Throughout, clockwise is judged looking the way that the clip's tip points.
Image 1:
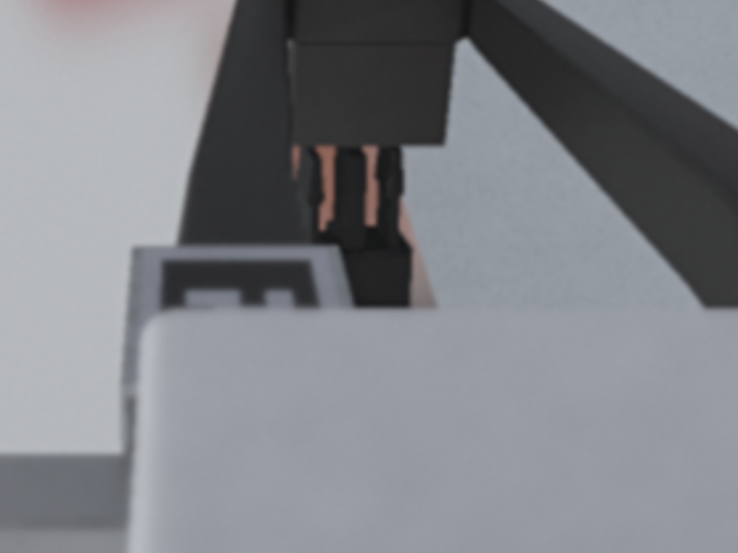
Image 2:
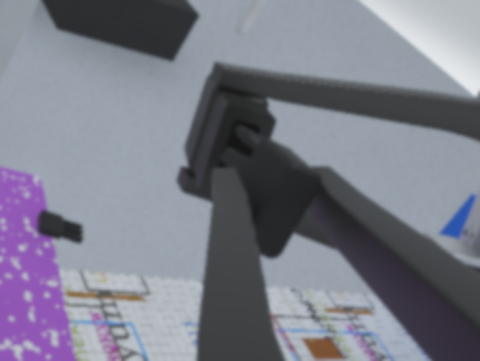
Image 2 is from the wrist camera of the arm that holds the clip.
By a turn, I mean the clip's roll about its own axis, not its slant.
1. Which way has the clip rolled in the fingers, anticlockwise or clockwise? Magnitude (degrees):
29° clockwise
